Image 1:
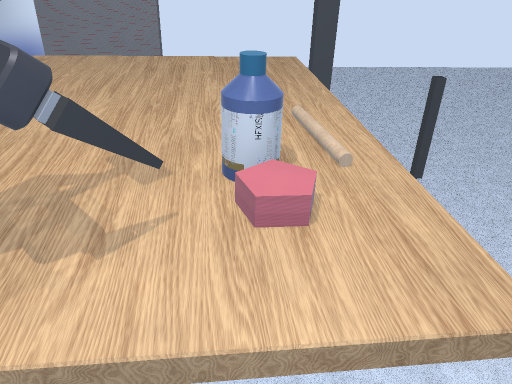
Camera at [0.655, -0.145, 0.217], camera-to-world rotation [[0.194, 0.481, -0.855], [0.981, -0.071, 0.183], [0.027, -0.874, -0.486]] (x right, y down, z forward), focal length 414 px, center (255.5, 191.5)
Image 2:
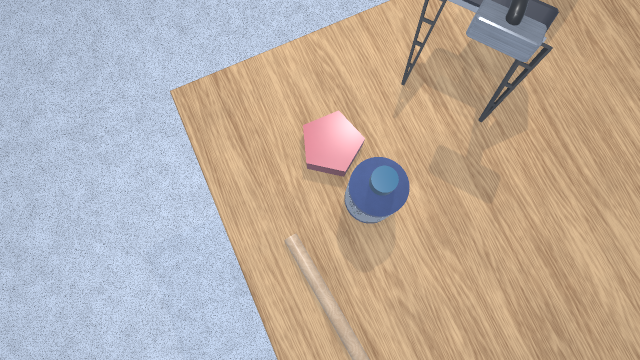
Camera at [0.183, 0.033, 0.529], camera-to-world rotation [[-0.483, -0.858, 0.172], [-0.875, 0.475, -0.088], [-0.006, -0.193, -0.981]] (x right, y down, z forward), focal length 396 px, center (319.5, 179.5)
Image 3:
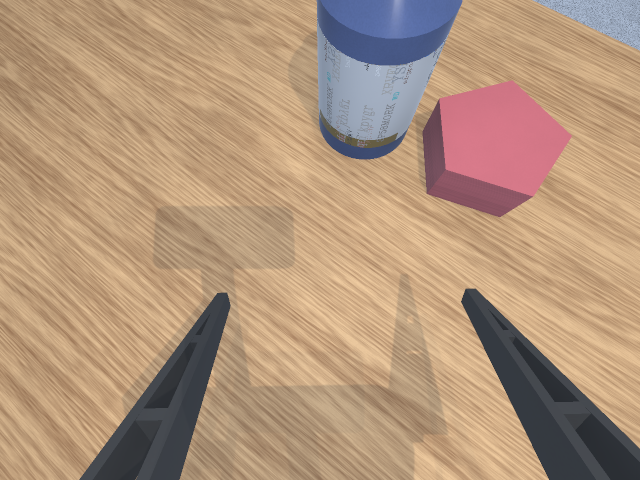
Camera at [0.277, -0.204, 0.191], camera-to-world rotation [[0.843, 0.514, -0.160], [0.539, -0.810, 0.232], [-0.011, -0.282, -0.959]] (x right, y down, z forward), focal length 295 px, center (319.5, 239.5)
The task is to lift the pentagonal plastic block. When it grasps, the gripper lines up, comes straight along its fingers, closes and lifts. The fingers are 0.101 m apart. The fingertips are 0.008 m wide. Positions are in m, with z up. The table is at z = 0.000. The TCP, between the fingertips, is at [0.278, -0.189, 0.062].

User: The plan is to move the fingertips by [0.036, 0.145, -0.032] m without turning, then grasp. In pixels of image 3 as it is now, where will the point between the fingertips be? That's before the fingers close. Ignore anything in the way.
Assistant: [510, 137]

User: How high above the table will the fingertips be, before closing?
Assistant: 0.030 m

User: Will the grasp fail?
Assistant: No.

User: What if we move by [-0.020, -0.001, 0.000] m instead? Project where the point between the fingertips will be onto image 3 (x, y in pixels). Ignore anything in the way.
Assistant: [306, 274]

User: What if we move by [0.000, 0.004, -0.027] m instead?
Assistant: [345, 296]

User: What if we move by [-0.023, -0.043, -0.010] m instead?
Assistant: [248, 353]

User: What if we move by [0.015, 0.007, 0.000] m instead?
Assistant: [383, 302]

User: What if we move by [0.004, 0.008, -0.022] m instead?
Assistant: [357, 292]

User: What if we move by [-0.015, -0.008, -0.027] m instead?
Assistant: [309, 298]
